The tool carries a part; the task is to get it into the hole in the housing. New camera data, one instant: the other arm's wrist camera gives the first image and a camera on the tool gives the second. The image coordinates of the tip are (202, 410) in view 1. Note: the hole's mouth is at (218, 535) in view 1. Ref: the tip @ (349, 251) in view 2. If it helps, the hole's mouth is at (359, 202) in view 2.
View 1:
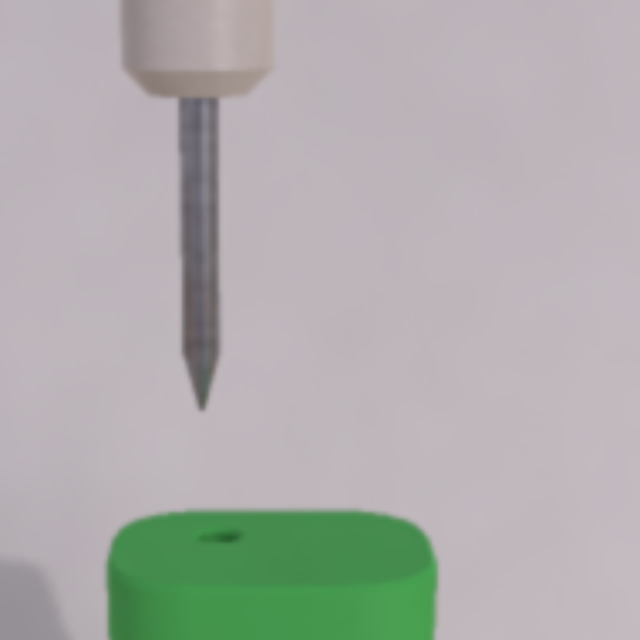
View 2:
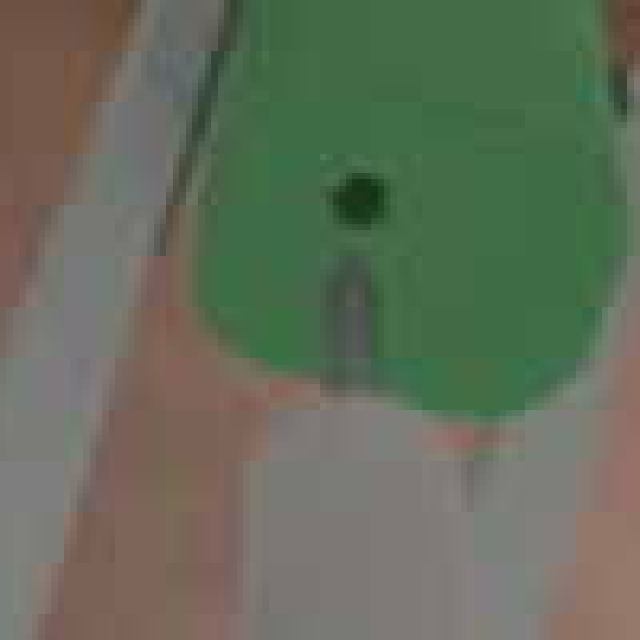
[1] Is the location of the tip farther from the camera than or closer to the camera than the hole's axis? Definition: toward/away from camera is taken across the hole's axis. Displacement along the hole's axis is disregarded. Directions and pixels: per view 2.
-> closer

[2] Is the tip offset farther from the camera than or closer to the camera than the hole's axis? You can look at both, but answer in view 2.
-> closer

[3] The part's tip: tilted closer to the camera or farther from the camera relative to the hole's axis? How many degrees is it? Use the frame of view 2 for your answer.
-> 0°
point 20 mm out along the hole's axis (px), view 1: (216, 299)
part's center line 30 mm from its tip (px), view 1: (197, 27)
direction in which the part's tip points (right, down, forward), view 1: [0.00, 0.92, 0.40]
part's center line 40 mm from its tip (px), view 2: (356, 620)
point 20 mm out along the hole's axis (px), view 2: (363, 359)
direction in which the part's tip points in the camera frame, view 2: [0.00, -0.61, 0.79]
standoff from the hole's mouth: 10 mm
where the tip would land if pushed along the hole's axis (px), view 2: (348, 173)
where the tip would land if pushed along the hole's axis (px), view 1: (203, 529)

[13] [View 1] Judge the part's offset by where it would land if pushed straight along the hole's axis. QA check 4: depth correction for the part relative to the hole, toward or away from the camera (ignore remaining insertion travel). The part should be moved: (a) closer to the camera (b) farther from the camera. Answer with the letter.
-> a

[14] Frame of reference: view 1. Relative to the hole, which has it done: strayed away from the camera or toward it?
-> away
